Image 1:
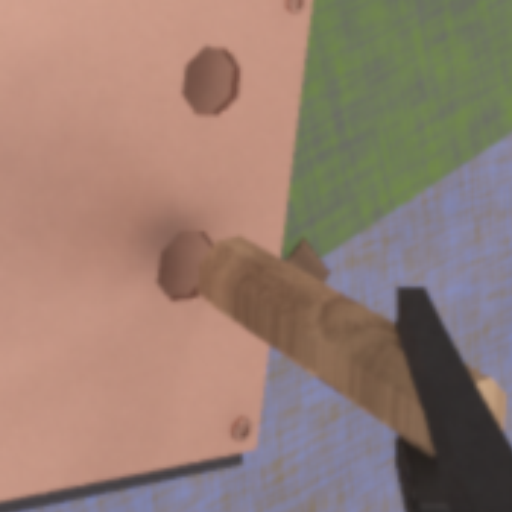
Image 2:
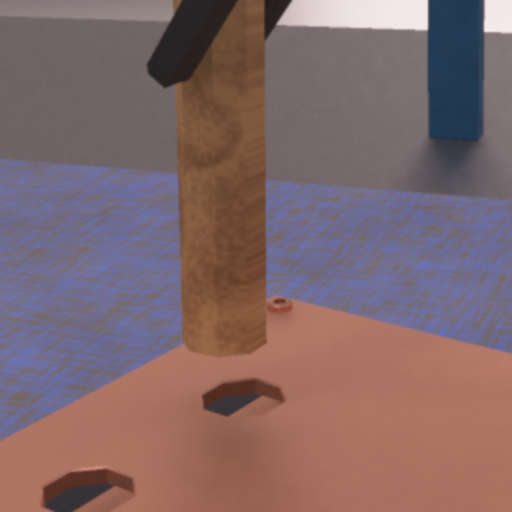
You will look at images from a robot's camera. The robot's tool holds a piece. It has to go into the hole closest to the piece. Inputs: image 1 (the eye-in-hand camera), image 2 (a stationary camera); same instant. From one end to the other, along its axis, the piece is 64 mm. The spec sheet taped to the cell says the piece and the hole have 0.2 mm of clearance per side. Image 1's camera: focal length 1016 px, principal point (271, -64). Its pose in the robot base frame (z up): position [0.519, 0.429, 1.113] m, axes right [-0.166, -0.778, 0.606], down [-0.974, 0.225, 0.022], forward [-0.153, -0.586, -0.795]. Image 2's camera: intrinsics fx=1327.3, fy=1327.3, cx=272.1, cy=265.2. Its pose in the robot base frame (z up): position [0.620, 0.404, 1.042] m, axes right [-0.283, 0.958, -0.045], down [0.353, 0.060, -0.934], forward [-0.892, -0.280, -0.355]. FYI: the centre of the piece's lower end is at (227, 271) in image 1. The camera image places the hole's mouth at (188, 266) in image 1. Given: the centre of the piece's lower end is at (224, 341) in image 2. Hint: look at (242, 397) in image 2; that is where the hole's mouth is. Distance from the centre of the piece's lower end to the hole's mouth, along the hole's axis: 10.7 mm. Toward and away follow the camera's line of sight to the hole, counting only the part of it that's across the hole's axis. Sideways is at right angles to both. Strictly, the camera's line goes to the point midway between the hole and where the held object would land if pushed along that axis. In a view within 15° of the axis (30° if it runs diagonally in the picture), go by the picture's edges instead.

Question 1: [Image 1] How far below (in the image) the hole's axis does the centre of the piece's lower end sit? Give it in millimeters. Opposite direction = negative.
-2.4
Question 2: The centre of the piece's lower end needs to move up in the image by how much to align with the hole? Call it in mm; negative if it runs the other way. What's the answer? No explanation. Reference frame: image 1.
-2.4
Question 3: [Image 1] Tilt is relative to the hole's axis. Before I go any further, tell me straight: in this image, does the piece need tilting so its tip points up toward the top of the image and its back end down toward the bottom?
No
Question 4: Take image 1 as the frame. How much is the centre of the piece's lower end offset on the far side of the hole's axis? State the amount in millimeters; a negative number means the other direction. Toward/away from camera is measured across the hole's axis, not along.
0.9
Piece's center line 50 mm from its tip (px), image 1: (407, 383)
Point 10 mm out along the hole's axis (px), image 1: (216, 280)
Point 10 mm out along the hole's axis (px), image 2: (239, 344)
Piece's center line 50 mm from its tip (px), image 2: (219, 45)
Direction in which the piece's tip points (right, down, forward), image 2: [0.01, 0.95, 0.30]
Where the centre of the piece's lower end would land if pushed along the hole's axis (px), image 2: (228, 398)
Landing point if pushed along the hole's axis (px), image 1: (197, 256)
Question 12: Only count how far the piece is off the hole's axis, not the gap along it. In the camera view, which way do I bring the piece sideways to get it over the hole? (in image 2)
To the right
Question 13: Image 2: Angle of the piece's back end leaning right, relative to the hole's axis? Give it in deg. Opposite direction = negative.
2
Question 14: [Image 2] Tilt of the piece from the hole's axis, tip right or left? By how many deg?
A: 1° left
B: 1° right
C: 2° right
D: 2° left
D
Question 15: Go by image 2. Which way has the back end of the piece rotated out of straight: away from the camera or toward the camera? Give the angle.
Away from the camera, 3°
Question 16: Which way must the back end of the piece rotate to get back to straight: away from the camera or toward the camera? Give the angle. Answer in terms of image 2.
Toward the camera, 3°
